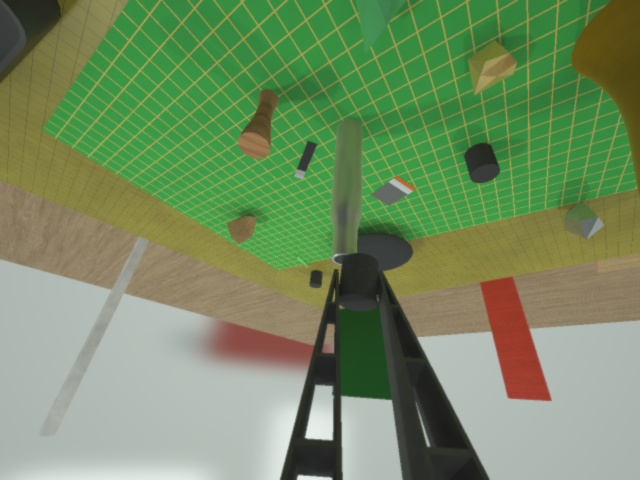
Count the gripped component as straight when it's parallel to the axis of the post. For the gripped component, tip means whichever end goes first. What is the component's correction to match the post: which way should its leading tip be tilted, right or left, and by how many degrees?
Left, 4.2 degrees
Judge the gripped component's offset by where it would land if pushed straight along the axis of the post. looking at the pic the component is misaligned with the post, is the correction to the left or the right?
to the left
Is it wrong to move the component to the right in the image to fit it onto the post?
Yes
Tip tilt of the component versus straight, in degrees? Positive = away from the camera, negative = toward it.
+5.2°
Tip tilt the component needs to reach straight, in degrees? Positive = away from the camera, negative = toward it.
-5.2°
